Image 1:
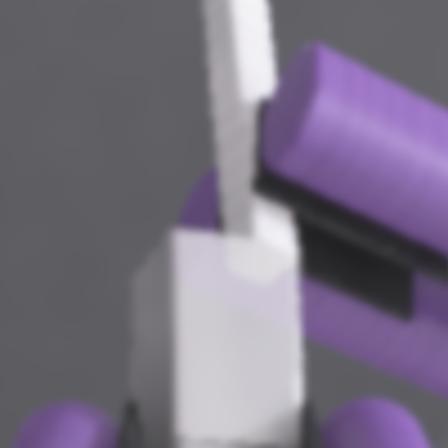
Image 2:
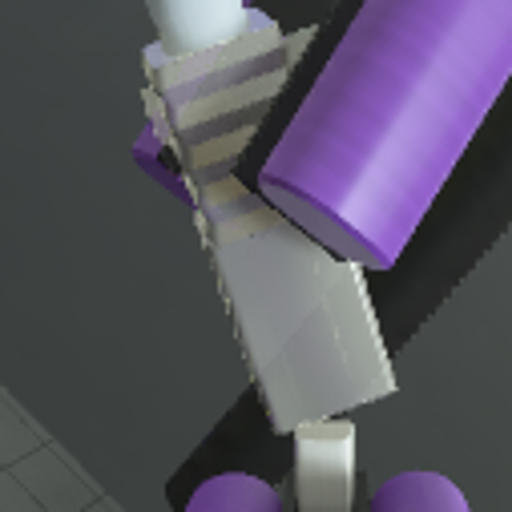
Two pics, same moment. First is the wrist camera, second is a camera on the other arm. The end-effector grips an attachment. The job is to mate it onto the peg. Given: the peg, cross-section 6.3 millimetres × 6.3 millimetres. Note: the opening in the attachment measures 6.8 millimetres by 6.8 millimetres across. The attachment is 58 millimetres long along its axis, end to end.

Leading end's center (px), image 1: (212, 261)
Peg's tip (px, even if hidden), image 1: (261, 262)
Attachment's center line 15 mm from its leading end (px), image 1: (215, 388)
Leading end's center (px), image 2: (324, 390)
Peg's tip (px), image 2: (323, 430)
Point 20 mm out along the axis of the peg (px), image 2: (318, 258)
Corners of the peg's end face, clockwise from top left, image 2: (299, 420), (352, 420), (348, 440), (293, 440)
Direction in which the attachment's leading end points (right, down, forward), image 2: [0.29, 0.80, 0.52]
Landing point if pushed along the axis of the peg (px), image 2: (325, 409)
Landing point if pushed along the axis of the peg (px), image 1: (211, 245)
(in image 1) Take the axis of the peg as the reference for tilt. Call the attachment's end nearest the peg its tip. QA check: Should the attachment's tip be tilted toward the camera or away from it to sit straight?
The tip should be tilted 16° away from the camera.
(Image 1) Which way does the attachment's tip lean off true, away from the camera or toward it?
Toward
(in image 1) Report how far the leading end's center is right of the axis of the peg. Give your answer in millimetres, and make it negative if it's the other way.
-5.5
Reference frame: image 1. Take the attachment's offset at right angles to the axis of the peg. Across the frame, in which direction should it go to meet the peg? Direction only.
right
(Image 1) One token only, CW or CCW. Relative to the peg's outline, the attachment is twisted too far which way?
CCW
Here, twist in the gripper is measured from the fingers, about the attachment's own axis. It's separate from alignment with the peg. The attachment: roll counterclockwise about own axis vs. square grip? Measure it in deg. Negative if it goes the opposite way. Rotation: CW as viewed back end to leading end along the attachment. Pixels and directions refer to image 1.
-20
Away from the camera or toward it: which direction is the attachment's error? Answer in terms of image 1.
Toward the camera.
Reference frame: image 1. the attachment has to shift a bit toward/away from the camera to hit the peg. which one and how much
away, 4.0 mm
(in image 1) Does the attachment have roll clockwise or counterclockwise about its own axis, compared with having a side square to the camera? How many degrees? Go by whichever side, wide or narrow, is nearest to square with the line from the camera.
Clockwise, 20°
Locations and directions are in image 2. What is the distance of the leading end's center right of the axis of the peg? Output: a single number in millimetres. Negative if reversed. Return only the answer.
0.3
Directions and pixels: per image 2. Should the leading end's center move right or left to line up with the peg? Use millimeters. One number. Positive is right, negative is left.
-0.3
